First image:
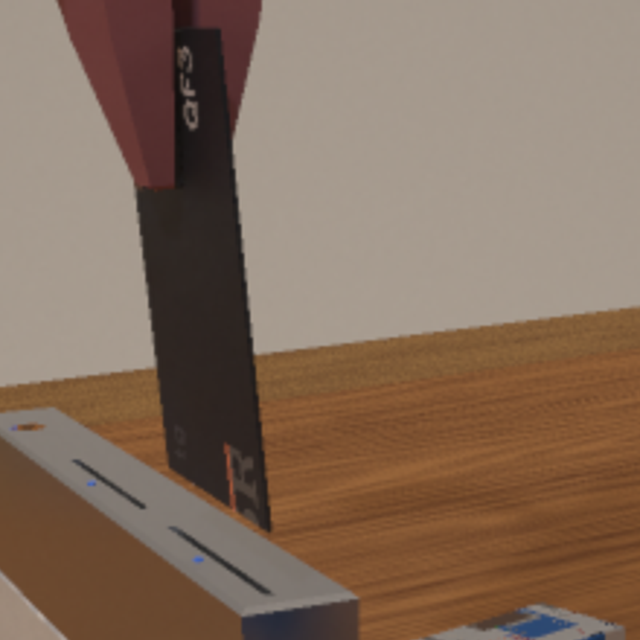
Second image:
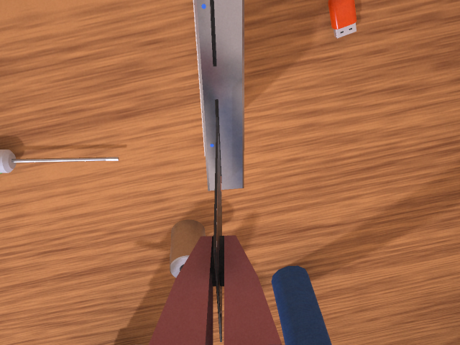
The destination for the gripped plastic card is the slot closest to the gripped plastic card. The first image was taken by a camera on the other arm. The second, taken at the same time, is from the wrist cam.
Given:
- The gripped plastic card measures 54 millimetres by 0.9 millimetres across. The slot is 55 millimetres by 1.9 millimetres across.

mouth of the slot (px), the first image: [216, 558]
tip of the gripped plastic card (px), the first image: [216, 498]
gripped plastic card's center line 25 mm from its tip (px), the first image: [202, 369]
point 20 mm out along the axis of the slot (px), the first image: [212, 457]
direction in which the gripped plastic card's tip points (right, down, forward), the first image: [0.09, 0.95, 0.31]
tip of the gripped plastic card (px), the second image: [219, 161]
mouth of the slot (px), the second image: [218, 144]
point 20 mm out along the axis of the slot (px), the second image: [221, 164]
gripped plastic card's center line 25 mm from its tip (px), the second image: [219, 190]
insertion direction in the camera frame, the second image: [-0.10, -0.57, 0.81]
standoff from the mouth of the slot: 13 mm
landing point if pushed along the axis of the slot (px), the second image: [217, 149]
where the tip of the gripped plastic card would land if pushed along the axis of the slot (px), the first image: [219, 562]

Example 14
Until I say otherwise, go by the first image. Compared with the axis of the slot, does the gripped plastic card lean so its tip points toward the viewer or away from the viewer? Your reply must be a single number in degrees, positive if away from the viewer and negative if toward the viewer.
2

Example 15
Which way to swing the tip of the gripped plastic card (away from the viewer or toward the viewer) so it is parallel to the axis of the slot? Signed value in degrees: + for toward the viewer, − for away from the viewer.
2

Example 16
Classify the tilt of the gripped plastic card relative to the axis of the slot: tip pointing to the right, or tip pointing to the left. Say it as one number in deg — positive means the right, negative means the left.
4

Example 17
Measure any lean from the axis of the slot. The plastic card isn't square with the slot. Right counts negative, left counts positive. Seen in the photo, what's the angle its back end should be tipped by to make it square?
-4°

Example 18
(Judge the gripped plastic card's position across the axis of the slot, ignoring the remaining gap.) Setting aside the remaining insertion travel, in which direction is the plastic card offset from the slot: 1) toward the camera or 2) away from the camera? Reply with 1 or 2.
1
